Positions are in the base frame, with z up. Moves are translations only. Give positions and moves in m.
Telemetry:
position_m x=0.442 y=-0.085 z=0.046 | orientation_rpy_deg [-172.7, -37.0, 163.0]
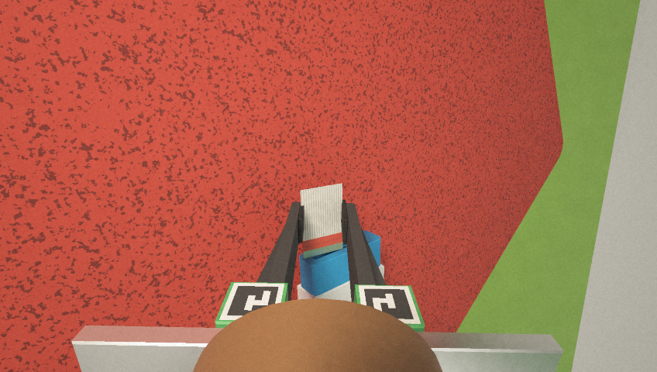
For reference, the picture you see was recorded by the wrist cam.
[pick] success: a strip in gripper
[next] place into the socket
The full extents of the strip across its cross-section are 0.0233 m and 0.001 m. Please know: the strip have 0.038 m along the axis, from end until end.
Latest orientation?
[-172.7, -37.0, 163.0]
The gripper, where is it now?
x=0.442 y=-0.085 z=0.046
